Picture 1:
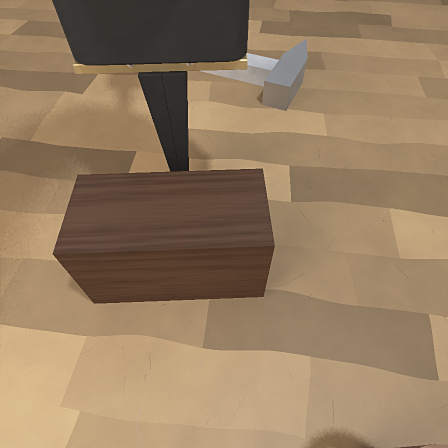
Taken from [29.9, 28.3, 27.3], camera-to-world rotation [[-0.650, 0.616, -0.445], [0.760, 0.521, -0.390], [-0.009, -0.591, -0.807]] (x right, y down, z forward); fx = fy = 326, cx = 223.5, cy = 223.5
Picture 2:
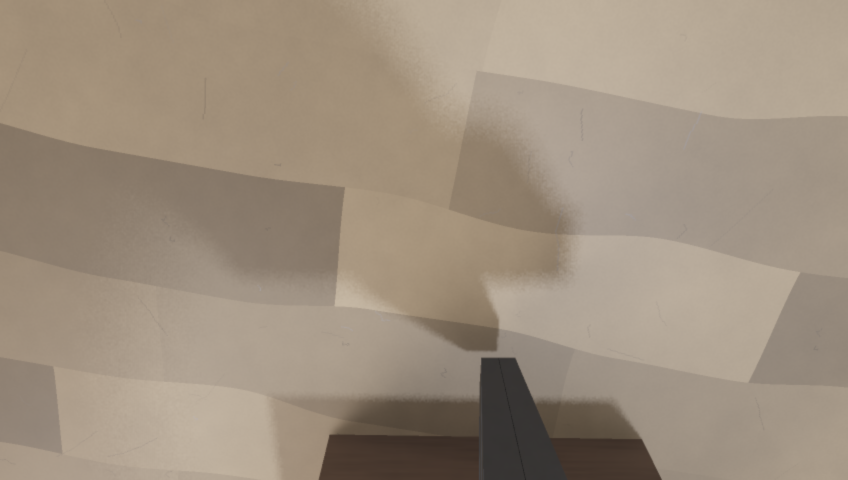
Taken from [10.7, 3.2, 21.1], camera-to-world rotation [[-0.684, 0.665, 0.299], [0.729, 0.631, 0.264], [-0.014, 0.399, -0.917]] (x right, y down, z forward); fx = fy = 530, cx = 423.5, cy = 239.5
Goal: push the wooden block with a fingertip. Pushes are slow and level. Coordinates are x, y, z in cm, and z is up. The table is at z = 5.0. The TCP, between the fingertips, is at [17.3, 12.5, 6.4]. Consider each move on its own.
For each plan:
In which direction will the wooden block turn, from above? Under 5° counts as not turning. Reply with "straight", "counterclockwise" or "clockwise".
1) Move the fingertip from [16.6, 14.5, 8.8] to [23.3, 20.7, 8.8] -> clockwise
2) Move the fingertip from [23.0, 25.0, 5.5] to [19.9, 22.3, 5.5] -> counterclockwise
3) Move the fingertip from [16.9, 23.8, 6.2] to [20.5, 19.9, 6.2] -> straight
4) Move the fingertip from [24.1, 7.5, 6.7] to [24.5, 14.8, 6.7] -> counterclockwise
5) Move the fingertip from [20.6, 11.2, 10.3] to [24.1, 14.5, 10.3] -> counterclockwise
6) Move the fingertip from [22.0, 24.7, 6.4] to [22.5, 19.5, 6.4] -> counterclockwise
